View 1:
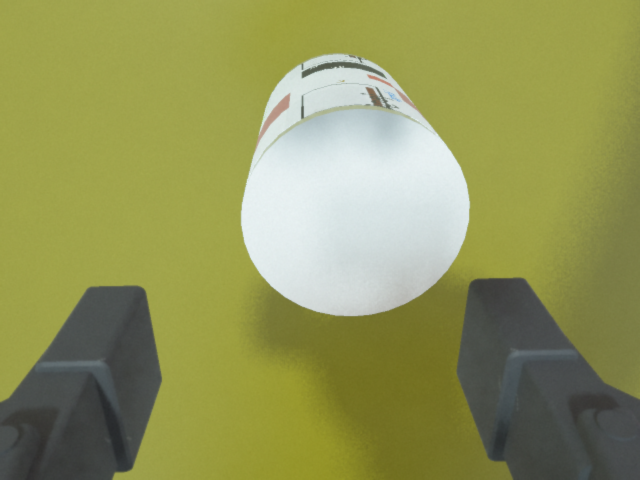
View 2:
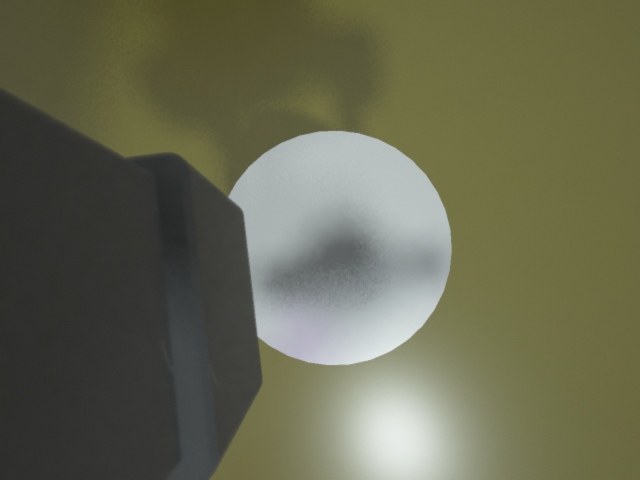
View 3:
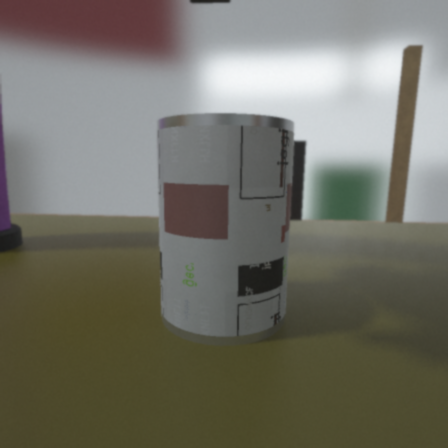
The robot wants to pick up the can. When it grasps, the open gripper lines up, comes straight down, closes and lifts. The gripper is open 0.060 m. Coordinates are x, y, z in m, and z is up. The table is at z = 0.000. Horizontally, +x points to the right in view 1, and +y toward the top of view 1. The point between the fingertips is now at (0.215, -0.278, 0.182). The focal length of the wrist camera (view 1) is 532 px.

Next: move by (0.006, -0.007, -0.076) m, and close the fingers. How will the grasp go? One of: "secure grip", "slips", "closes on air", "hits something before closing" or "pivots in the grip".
hits something before closing

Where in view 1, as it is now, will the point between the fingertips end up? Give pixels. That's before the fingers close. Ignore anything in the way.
(326, 206)

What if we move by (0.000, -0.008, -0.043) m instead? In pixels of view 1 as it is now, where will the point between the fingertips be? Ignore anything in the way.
(307, 259)

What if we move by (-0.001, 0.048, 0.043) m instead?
(299, 185)

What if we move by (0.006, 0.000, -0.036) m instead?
(330, 245)

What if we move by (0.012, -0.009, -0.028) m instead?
(356, 293)
